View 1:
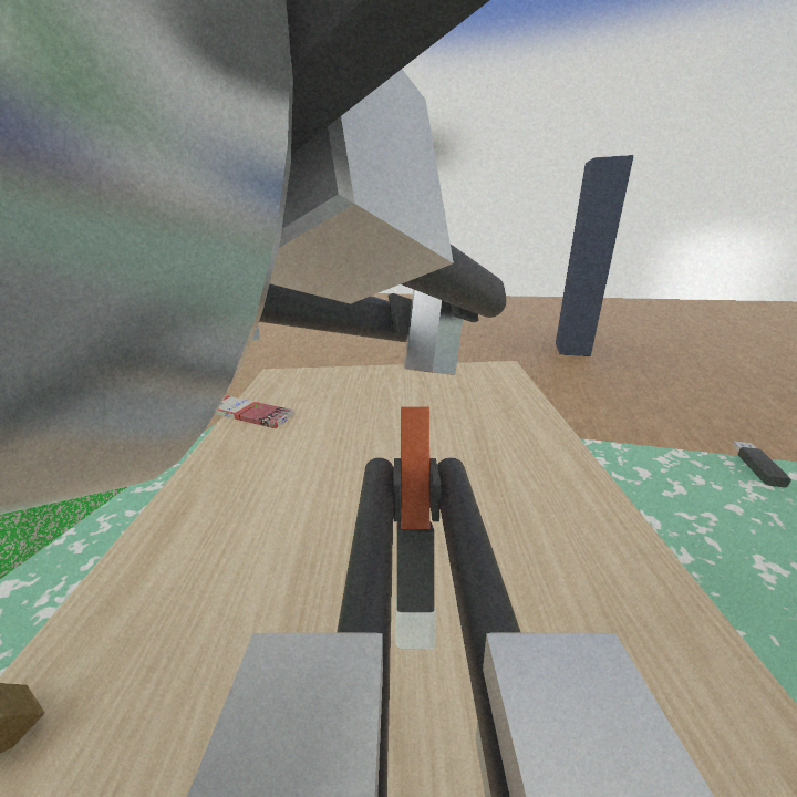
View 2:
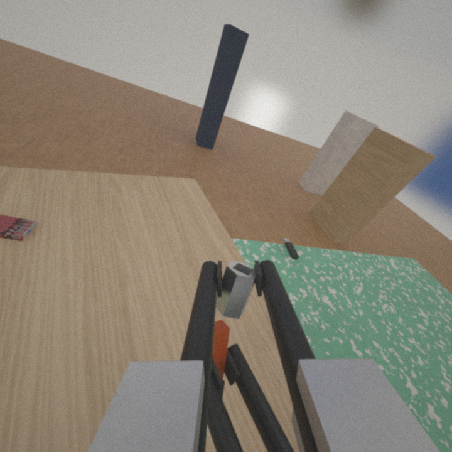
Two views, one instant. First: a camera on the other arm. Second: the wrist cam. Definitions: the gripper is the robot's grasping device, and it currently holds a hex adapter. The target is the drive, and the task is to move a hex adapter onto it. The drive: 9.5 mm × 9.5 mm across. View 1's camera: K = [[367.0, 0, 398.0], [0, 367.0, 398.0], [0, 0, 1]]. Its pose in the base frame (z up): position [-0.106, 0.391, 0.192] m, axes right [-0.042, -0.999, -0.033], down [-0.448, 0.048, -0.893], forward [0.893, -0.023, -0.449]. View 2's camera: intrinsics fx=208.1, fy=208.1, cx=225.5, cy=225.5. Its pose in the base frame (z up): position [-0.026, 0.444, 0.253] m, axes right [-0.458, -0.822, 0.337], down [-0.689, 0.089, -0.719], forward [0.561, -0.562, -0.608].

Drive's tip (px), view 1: (414, 407)

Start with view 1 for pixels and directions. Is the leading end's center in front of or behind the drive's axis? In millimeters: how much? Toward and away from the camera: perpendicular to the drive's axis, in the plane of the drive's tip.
1 mm in front

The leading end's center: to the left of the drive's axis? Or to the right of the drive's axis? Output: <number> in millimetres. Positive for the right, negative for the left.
5

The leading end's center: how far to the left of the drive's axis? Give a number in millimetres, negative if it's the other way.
-5

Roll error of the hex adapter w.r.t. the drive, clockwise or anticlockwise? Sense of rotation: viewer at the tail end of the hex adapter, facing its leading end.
Anticlockwise

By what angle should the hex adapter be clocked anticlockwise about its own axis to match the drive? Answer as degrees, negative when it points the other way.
-33
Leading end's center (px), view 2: (229, 308)

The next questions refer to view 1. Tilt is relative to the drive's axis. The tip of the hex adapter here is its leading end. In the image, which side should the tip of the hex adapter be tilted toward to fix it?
Right

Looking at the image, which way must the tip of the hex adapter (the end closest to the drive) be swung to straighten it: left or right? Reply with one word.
right
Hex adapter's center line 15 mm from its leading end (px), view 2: (236, 286)
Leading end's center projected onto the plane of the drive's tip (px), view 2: (226, 325)
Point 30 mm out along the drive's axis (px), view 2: (225, 281)
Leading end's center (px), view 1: (428, 372)

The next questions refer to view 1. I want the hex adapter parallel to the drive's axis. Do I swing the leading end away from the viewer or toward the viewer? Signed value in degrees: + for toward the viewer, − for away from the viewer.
7

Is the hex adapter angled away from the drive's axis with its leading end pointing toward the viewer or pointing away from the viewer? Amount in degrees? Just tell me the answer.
7 deg away
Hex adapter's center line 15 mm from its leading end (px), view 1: (434, 327)
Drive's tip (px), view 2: (219, 326)
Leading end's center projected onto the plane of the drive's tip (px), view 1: (428, 407)
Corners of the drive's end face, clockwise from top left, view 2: (208, 323), (222, 319), (230, 329), (216, 334)
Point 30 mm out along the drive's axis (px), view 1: (414, 320)
